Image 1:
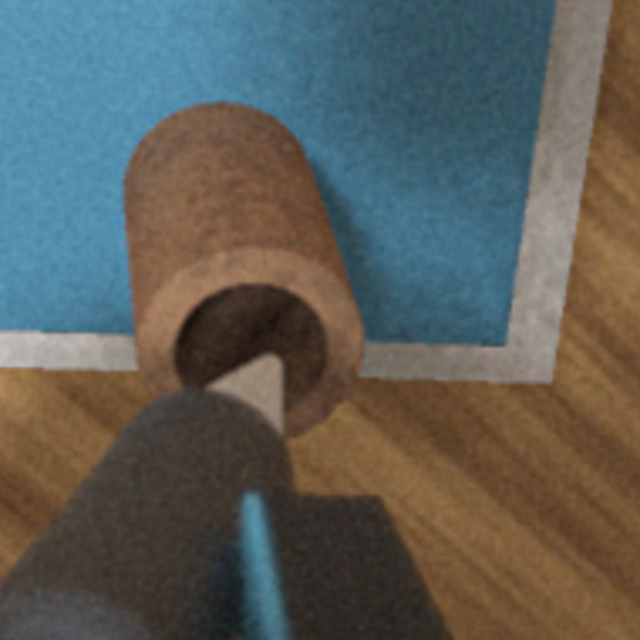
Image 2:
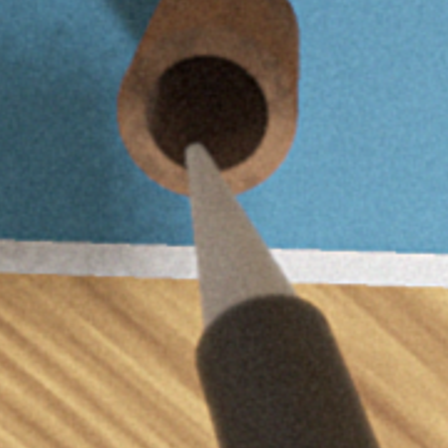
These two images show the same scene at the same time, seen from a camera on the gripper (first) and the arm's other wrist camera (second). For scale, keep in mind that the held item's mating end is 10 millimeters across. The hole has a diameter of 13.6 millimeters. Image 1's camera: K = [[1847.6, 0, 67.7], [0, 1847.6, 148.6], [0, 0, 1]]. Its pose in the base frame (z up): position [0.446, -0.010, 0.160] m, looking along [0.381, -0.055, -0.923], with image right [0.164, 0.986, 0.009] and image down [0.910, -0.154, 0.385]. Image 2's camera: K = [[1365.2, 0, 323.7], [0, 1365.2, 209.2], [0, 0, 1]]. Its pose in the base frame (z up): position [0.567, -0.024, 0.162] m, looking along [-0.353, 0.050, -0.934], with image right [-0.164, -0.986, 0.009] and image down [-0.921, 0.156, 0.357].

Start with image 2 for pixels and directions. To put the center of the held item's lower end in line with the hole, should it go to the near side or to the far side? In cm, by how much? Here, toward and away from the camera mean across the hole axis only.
near side, 0.23 cm

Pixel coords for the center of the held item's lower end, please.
(195, 152)

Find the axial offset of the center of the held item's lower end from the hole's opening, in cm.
0.65 cm

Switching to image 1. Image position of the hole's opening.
(250, 352)

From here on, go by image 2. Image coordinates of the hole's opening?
(207, 114)

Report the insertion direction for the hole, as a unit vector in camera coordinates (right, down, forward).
[-0.01, -0.36, 0.93]

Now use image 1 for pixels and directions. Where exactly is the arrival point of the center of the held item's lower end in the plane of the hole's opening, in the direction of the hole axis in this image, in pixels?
(261, 330)

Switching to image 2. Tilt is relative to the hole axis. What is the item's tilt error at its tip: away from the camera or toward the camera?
The tip is off by 11° toward the camera.

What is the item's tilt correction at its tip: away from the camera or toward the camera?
The tip needs 11° away from the camera.

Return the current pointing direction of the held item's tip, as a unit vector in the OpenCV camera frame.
[-0.26, -0.57, 0.78]

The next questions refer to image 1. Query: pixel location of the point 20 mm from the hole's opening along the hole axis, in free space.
(276, 478)

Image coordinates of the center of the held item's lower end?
(269, 366)

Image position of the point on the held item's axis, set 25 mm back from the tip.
(219, 450)

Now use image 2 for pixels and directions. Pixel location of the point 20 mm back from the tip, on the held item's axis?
(235, 267)

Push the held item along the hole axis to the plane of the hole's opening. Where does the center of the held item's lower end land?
(200, 133)

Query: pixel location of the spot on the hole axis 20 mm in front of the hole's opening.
(192, 176)
